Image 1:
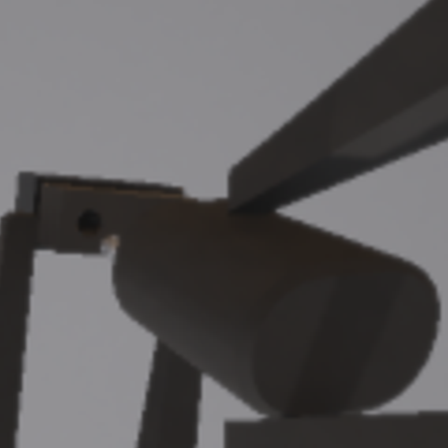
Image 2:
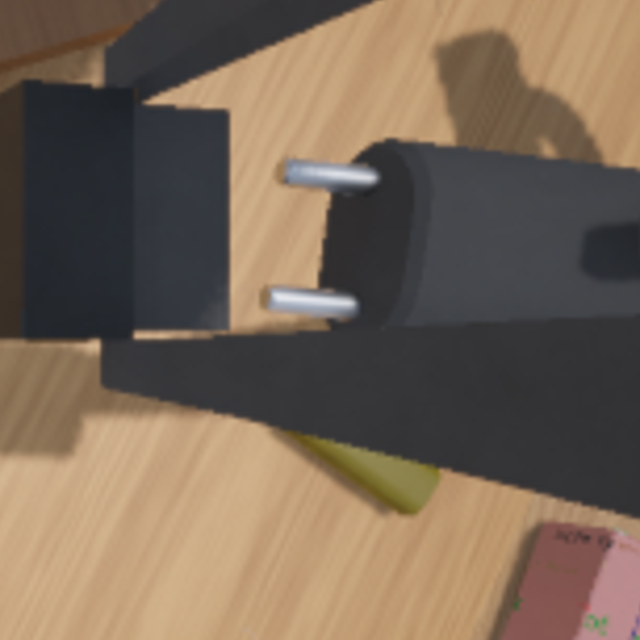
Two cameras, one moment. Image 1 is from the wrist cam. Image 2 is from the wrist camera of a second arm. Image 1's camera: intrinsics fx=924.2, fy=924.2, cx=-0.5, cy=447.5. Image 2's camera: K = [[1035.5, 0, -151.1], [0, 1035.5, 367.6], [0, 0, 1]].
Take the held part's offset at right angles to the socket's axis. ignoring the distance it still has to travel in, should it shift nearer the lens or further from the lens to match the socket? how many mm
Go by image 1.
nearer the lens, 1.6 mm
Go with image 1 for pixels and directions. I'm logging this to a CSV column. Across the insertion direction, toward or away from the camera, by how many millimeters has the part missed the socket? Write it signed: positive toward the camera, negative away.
-1.6
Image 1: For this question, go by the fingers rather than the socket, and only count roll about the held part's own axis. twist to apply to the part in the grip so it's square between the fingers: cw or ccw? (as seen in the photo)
cw
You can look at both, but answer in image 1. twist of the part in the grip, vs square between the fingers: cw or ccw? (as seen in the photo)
ccw
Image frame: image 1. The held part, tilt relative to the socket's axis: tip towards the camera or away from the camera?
towards
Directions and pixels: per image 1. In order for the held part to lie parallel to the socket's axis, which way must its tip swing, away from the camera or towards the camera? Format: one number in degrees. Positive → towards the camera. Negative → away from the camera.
-5
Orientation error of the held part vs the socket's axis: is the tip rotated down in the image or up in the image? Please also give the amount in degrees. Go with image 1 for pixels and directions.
up, 4°
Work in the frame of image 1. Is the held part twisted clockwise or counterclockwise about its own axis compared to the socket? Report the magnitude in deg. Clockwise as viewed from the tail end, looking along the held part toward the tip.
counterclockwise, 6°
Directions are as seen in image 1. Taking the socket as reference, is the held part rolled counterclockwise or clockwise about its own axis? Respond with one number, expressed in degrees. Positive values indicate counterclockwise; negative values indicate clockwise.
6
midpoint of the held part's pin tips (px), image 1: [156, 243]
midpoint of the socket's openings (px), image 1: [133, 226]
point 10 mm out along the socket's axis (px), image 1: [150, 232]
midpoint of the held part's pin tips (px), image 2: [272, 235]
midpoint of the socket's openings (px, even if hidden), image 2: [203, 226]
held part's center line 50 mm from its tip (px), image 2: [556, 263]
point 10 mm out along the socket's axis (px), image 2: [260, 228]
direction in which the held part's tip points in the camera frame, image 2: [-0.98, -0.07, -0.19]
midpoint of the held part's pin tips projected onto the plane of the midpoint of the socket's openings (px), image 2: [211, 232]
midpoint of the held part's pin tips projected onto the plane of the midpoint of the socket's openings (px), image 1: [137, 237]
